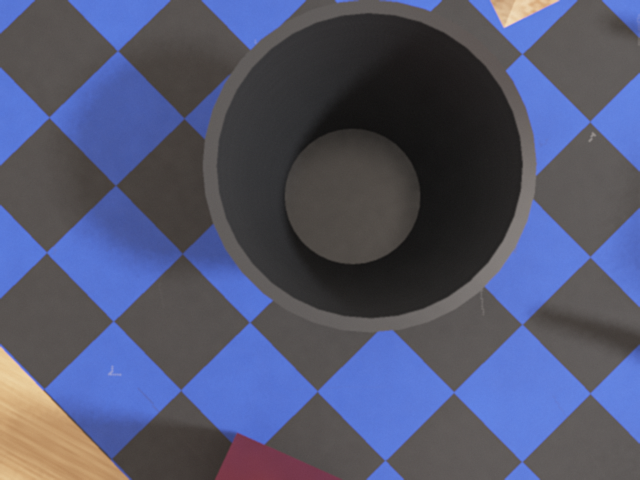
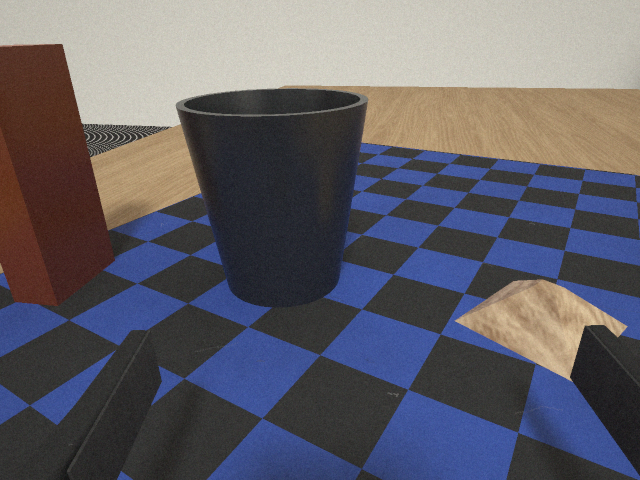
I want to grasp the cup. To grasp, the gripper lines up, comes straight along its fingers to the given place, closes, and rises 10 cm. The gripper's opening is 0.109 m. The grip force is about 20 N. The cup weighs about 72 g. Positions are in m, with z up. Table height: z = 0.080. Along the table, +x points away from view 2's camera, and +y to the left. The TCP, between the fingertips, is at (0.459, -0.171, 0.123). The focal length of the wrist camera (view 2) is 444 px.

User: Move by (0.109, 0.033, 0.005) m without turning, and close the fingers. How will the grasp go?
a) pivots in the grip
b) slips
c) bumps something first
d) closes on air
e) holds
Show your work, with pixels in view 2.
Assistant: Open fingertips: (161, 197) and (389, 194)
Their height above the table: 0.048 m
Way in: clear.
The fingers overlap it by 0.031 m from their tips.
Width at the pads: 0.072 m
Once gripped, the pads press on it about 10° from head-on.
Weight: about 72 g
Center of mass: (279, 201)
The pads can hold that.
Answer: e
